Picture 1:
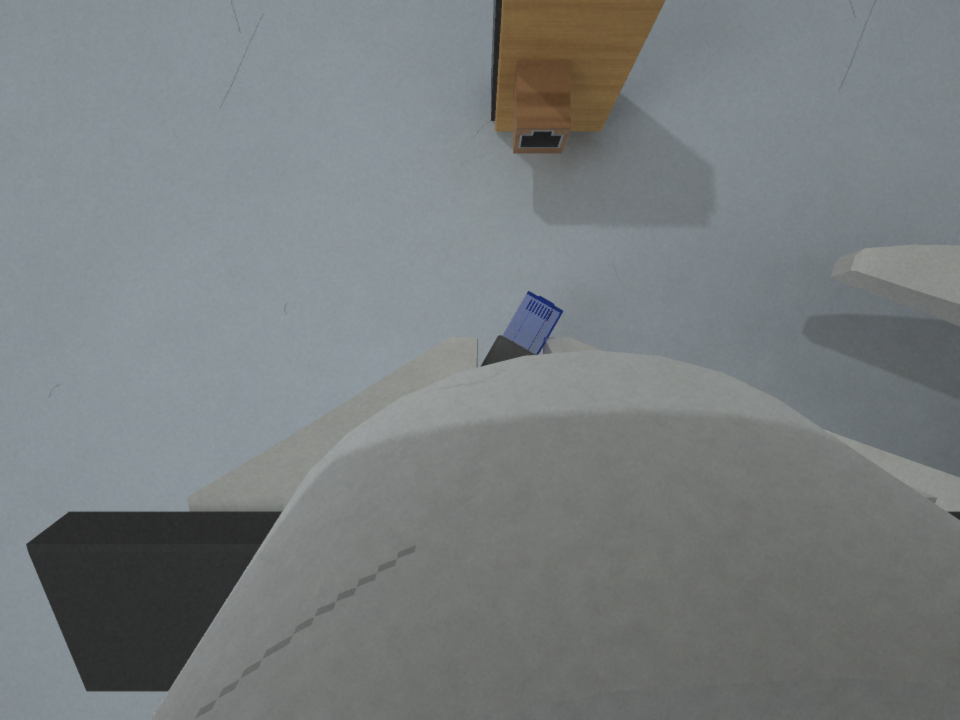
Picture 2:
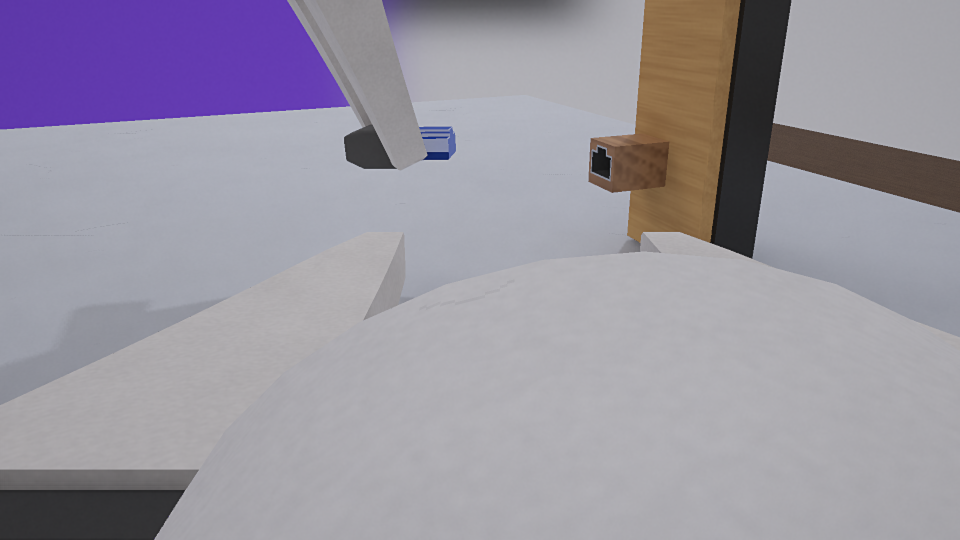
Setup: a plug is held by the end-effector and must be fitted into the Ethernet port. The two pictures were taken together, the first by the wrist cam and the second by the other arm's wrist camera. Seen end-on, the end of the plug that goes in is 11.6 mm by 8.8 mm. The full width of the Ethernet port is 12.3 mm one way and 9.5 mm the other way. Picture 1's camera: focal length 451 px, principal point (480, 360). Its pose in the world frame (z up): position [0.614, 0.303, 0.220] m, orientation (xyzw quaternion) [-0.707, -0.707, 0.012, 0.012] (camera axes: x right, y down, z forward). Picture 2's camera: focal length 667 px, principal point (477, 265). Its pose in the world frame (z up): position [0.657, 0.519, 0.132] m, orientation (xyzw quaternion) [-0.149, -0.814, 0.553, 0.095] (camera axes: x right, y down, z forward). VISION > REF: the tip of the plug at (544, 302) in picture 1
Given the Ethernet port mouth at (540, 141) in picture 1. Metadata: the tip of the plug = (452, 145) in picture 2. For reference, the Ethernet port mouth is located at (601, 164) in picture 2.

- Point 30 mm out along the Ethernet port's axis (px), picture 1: (540, 234)
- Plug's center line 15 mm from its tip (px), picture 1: (518, 346)
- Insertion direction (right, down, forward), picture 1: [0.00, -1.00, 0.04]
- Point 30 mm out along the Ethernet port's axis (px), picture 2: (521, 173)
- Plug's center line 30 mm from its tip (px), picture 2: (360, 146)
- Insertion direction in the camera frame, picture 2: [0.94, -0.14, 0.32]
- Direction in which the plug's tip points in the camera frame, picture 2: [0.99, 0.02, -0.17]
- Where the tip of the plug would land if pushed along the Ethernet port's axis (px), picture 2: (602, 132)
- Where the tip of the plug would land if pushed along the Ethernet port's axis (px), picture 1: (543, 121)

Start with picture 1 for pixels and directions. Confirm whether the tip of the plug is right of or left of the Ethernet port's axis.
Right

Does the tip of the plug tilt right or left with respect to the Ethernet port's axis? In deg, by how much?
Right, 30 degrees

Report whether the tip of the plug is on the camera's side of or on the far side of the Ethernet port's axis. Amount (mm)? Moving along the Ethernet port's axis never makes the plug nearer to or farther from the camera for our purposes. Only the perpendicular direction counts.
Camera's side, 11.0 mm

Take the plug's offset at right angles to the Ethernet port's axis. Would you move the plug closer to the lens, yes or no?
No
